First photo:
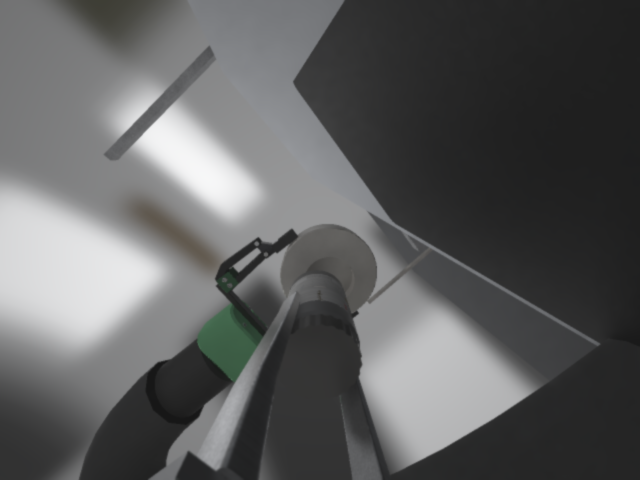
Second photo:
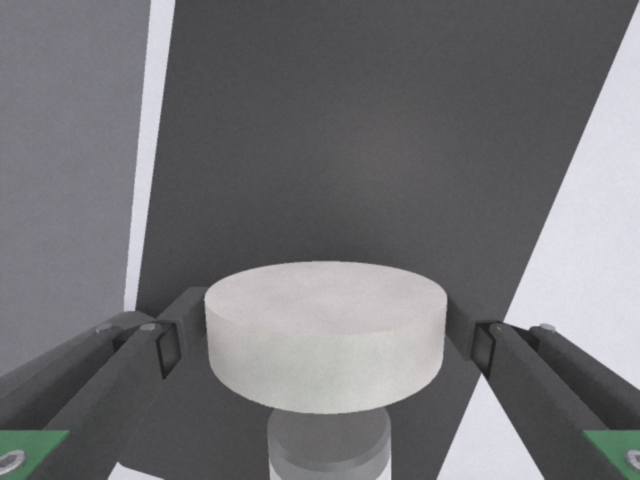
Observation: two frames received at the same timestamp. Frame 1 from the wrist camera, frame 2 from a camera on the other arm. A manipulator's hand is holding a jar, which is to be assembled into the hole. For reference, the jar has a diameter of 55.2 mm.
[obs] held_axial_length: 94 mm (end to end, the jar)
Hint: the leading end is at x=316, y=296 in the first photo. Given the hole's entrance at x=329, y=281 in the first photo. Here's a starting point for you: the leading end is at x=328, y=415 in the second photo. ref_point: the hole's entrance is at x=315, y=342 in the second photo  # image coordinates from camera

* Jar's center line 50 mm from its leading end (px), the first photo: x=317, y=323
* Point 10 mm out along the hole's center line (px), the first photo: x=330, y=284
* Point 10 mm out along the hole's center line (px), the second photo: x=315, y=361
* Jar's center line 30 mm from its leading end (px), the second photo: x=330, y=473
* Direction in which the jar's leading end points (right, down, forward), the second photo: [-0.03, -0.99, -0.15]
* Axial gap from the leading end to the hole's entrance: 28.2 mm
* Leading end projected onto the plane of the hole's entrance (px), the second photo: x=328, y=358
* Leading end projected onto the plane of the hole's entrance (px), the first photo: x=315, y=284
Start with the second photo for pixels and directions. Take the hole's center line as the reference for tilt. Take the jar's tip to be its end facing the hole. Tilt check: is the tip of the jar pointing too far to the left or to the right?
left
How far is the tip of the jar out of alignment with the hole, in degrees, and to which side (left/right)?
2 degrees, left
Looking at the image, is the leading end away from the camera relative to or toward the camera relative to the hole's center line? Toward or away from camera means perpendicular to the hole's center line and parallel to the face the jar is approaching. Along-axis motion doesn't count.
Toward
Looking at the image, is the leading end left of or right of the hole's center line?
Right
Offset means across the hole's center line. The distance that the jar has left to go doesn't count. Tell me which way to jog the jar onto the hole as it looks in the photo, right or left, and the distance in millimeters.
Left, 6.2 millimeters
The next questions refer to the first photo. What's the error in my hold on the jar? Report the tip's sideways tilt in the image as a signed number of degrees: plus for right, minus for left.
2°
